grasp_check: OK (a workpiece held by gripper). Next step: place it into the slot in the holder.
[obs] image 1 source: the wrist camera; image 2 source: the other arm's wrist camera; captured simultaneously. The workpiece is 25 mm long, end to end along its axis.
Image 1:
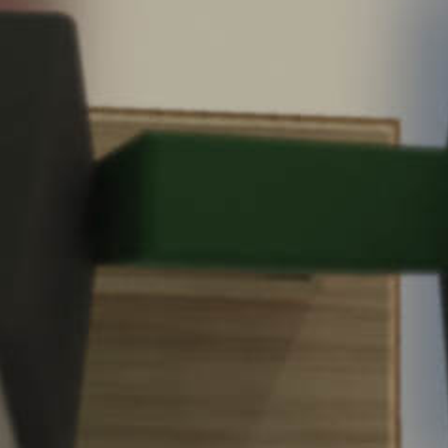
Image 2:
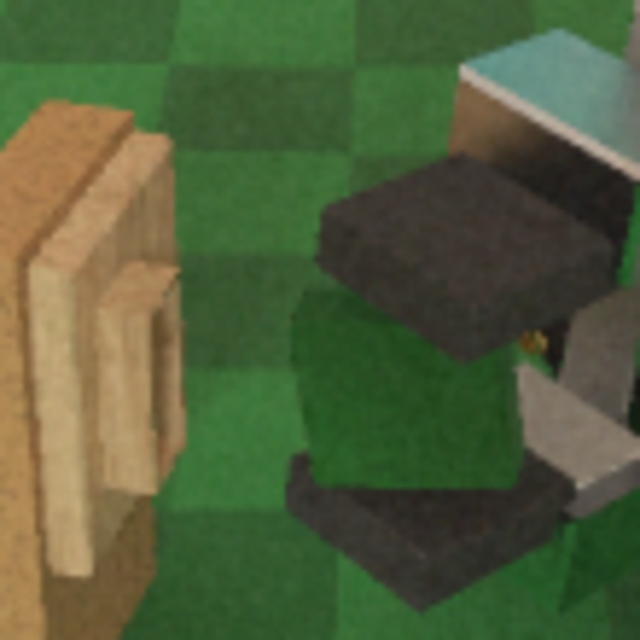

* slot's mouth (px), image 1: [190, 230]
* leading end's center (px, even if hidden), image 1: [227, 220]
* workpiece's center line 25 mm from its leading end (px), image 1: [316, 203]
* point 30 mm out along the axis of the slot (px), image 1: [215, 193]
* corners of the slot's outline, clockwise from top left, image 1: [68, 178], [312, 186], [311, 281], [63, 275]
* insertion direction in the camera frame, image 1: [-0.11, 0.20, 0.97]
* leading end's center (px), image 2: [307, 387]
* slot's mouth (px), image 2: [167, 382]
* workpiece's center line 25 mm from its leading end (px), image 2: [508, 388]
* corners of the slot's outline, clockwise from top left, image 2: [176, 281], [183, 441], [158, 481], [151, 319]
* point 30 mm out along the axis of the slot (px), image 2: [400, 420]
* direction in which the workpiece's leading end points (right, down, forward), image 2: [-0.95, 0.01, 0.30]
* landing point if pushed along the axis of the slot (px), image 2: [169, 365]
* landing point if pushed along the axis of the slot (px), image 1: [211, 238]

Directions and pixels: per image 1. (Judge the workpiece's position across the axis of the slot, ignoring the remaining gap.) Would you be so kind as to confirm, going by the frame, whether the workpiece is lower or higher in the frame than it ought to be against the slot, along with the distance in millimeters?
Lower, 0.8 mm

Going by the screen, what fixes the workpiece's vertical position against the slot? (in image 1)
Bring it higher

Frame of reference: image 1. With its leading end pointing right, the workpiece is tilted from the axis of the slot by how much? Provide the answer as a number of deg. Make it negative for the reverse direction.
-8

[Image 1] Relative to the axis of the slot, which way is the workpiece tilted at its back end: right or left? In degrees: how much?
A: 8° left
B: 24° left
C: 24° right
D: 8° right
D

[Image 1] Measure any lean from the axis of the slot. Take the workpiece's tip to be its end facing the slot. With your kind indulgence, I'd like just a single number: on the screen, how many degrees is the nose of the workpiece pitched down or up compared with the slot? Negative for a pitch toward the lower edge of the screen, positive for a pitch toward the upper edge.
+3°

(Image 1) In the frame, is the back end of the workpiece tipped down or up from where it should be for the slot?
down
